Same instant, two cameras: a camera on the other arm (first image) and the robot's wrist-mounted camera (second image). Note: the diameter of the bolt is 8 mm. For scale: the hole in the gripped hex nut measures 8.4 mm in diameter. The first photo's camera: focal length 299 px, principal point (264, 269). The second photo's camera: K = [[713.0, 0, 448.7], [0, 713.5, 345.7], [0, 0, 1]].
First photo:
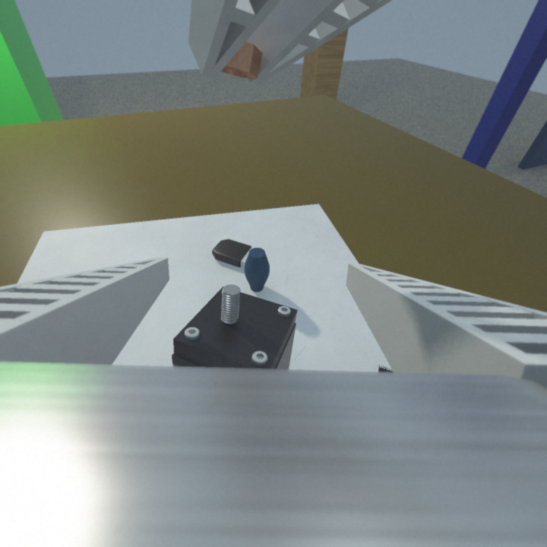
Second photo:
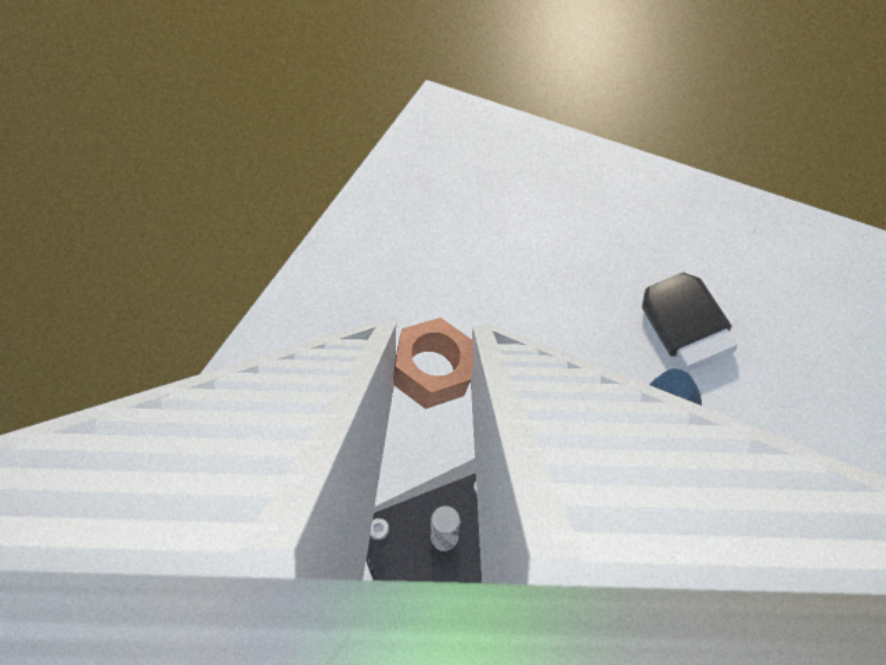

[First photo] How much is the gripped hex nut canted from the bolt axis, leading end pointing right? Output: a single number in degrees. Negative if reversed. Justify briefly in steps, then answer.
Leading end at (233, 72)
10 mm back along its center line: (239, 31)
If it were straight, that would be at (235, 29)
The difference has a component of 4.5 px right
At about 3.65 px/mm, that's 4.5 / 3.65 = 1.2 mm
Its back end leans asin(1.2 / 10) = 7° that way, so its leading end points left
Answer: -7
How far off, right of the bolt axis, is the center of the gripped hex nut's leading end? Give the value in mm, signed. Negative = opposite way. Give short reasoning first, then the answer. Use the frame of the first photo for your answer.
Leading end at (233, 72), bolt at (231, 289)
Gap along the axis ≈ 78.1 mm
Pushed straight on, it lands at (222, 291)
Its miss has a component of 9.4 px left
Scale that way ≈ 2.36 px/mm
Offset = 9.4 / 2.36 = 4.0 mm
Answer: -4.0
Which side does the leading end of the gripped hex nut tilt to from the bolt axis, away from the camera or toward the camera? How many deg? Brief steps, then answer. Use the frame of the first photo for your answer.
Leading end at (233, 72)
10 mm back along its center line: (239, 31)
If it were straight, that would be at (235, 29)
The difference has a component of 0.5 px away from the camera
At about 0.63 px/mm, that's 0.5 / 0.63 = 0.8 mm
Its back end leans asin(0.8 / 10) = 5° that way, so its leading end points toward the camera
Answer: Toward, 5 degrees
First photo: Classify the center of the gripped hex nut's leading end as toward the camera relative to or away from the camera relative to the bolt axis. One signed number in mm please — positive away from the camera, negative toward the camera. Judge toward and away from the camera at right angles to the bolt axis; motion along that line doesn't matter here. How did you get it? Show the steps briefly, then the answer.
The first photo: leading end at (233, 72), bolt at (231, 289)
The second photo: leading end at (430, 372), bolt at (445, 519)
Let g be the gap along the axis, d the offset away from the first photo's camera, and s the offset to the right in the first photo
s ≈ -4.0 mm
In the first photo it looks 63.2 mm out along the axis: 0.83 g + 0.56 d + 0.01 s = 63.2
In the second photo it looks -4.5 mm across the axis (right is positive): 0.63 d + 0.78 s = -4.5
Solving: g = 77.7 mm, d = -2.2 mm
Answer: -2.2
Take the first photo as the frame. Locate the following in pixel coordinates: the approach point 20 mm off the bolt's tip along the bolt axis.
(234, 247)
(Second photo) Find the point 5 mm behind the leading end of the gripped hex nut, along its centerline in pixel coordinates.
(434, 358)
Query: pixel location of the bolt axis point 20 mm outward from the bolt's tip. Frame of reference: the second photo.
(447, 493)
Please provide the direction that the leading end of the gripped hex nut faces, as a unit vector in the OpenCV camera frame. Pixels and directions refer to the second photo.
[-0.17, 0.50, 0.85]
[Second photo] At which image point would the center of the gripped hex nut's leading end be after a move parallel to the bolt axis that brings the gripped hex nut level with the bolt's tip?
(429, 515)
